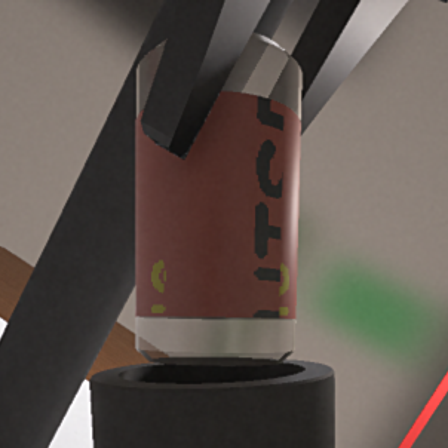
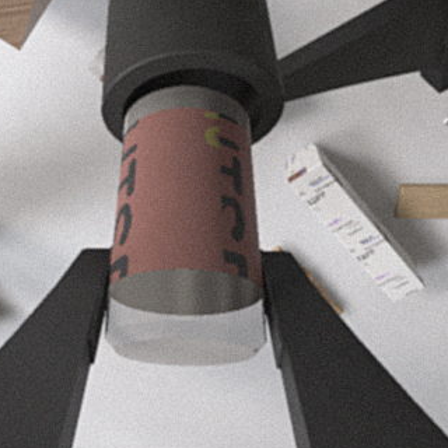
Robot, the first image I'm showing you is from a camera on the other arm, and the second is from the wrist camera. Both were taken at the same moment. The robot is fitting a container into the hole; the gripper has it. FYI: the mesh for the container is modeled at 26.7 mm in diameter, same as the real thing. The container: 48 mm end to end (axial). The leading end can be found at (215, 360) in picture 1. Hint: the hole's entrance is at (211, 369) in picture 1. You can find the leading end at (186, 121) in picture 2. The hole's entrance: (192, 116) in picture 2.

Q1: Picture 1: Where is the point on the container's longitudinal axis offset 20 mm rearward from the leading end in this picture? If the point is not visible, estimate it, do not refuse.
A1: (216, 241)

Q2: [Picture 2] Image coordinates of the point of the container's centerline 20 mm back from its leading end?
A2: (186, 202)

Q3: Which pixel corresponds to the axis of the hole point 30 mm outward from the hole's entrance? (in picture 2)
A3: (199, 246)

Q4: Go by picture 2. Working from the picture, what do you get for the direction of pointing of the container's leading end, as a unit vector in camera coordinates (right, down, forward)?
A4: [0.03, -0.84, 0.54]

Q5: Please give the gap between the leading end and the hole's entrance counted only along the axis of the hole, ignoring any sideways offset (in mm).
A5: 1.4

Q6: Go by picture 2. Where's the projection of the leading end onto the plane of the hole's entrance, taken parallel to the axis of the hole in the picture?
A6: (186, 115)

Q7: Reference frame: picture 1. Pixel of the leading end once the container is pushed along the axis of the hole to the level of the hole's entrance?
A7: (215, 369)

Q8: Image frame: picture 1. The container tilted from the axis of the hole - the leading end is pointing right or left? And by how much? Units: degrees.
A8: 3 deg left

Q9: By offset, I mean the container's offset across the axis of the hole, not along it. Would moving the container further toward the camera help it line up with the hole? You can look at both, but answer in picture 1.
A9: Yes

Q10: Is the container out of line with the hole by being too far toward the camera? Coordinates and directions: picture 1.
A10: No

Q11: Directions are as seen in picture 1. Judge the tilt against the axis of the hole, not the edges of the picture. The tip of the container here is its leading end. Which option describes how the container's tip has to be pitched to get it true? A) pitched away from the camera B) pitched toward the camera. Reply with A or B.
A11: A
